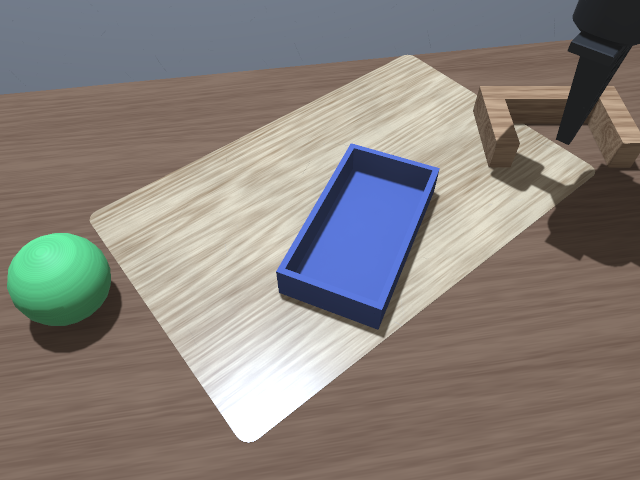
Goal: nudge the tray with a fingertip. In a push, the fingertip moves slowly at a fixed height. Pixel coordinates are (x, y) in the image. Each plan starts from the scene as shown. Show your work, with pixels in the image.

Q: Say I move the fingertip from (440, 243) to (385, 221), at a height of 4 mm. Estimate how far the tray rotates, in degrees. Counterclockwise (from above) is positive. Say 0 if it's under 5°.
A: Center of mass: (362, 231)
Looking along the push, its line passes 18 mm right of the center of mass.
Pushing on the right turns it counterclockwise.
Answer: 15

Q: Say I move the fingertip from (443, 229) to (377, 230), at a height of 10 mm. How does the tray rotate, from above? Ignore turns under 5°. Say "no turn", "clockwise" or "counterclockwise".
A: Center of mass: (362, 231)
Looking along the push, its line passes 1 mm left of the center of mass.
That leaves almost no lever to turn it.
Answer: no turn
